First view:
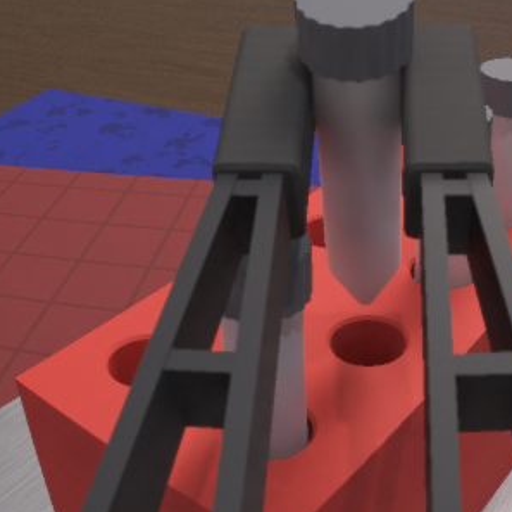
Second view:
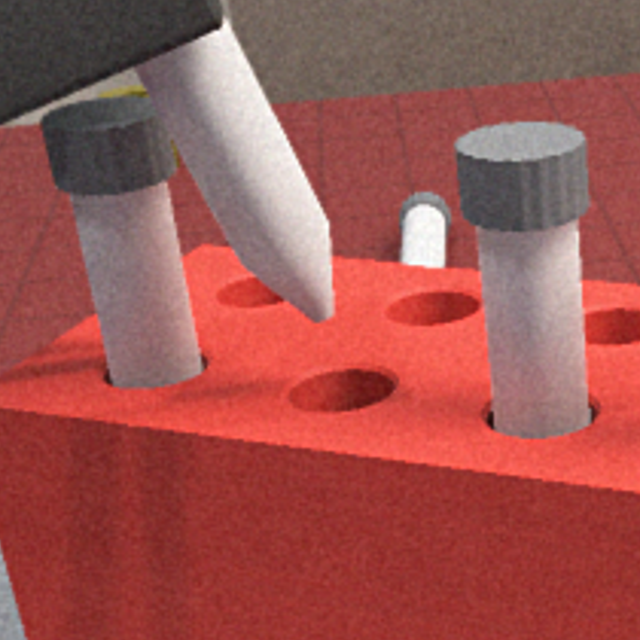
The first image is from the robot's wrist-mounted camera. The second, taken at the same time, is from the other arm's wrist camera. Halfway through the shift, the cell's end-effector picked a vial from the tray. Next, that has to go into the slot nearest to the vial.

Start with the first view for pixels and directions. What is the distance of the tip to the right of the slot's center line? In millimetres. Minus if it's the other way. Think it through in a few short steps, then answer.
Tip at (365, 298), slot at (368, 339)
Gap along the axis ≈ 8.3 mm
Pushed straight in, it lands at (364, 342)
Its miss has a component of 3.4 px to the left
Scale that way ≈ 6.53 px/mm
Offset = 3.4 / 6.53 = 0.5 mm
Final answer: -0.5
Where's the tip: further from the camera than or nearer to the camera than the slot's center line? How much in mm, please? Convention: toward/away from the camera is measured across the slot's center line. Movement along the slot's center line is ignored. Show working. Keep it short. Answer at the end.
The first view: tip at (365, 298), slot at (368, 339)
The second view: tip at (323, 317), slot at (340, 386)
Let g be the gap along the axis, d the offset away from the first view's camera, and s the offset to the right in the first view
s ≈ -0.5 mm
In the first view it looks 6.1 mm out along the axis: 0.79 g + 0.61 d = 6.1
In the second view it looks -0.8 mm across the axis (right is positive): 1.0 d + 0.03 s = -0.8
Solving: g = 8.3 mm, d = -0.8 mm
Final answer: 0.8 mm nearer
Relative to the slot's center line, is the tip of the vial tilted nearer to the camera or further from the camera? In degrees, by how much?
18 deg further
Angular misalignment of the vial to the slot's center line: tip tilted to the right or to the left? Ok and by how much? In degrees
2 deg right
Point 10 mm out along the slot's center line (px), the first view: (368, 286)
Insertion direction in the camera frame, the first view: [0.00, 0.94, 0.33]
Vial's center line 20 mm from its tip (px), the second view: (236, 152)
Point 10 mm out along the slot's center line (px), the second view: (328, 303)
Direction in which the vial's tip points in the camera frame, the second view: [0.34, 0.79, 0.52]
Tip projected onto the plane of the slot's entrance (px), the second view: (333, 385)
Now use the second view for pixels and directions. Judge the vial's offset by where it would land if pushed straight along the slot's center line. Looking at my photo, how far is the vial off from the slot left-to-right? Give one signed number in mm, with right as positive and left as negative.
-0.8 mm
